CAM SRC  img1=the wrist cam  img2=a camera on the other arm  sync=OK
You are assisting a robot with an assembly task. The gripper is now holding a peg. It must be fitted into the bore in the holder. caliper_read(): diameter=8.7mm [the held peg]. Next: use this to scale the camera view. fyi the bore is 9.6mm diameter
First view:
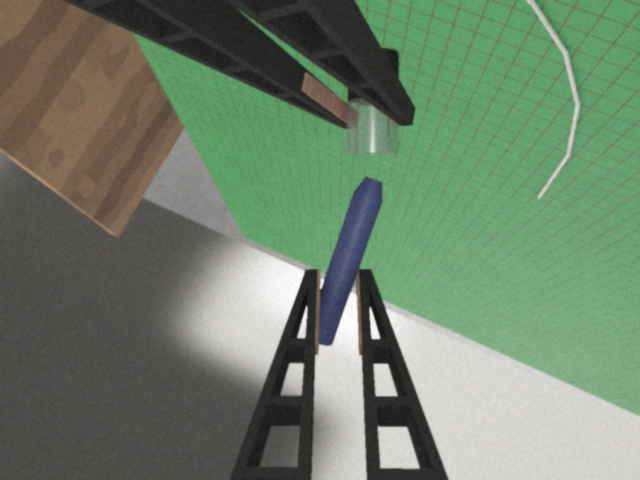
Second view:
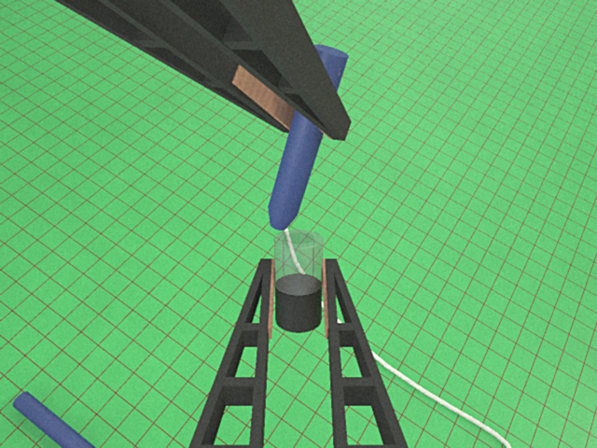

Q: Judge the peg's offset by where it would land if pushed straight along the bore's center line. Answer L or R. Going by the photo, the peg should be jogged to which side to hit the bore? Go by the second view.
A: R
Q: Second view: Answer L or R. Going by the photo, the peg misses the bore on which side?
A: L
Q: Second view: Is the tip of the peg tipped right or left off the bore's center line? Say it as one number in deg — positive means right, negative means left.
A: -15.4
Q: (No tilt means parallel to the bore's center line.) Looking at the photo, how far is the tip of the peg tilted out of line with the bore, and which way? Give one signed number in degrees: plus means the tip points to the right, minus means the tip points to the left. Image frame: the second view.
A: -15.4°
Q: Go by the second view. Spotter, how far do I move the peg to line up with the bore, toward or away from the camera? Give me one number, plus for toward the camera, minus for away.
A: -8.0 mm
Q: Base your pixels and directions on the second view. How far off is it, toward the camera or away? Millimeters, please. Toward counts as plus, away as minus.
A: +8.0 mm
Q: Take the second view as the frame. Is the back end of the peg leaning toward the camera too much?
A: Yes
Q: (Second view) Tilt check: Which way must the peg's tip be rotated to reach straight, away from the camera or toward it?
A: The tip must be rotated 10.7° toward the camera.
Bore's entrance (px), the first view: (372,154)
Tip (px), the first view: (373,179)
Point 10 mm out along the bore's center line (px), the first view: (372,187)
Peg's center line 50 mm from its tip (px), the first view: (319,337)
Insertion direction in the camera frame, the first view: [-0.01, -0.99, -0.14]
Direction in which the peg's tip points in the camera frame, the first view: [0.31, -0.94, -0.17]
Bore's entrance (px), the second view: (298,238)
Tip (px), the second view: (278,225)
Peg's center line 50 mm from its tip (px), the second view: (330,52)
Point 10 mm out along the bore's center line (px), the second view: (298,207)
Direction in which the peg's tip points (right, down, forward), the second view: [-0.27, 0.82, 0.50]
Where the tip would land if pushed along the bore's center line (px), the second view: (278,248)
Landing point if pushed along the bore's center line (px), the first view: (374,153)
